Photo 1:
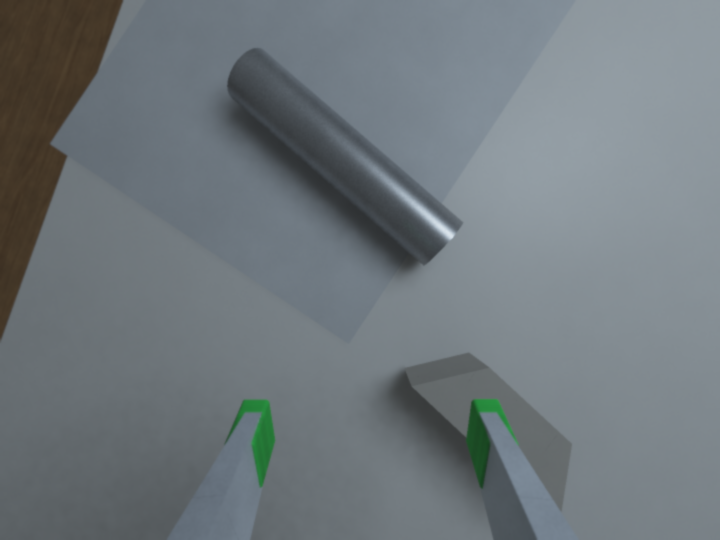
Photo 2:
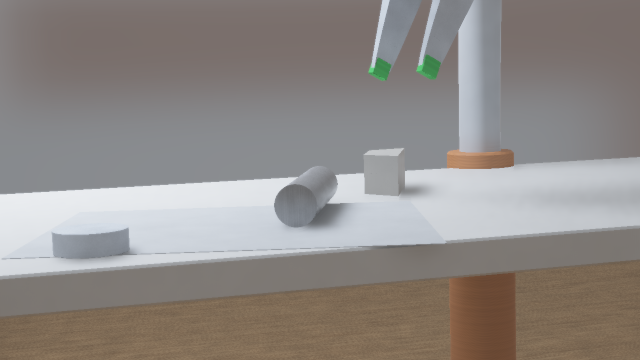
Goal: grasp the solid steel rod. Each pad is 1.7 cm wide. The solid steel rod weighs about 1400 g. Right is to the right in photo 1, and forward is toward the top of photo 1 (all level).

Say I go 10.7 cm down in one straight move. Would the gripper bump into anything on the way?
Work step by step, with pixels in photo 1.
Path of the gripper's tip: (369, 420) to (369, 354)
Height above the table: 12.4 cm to 1.7 cm
After 7.9 cm, a finger hits the trapezoidal plastic block at (442, 379).
Answer: Yes.
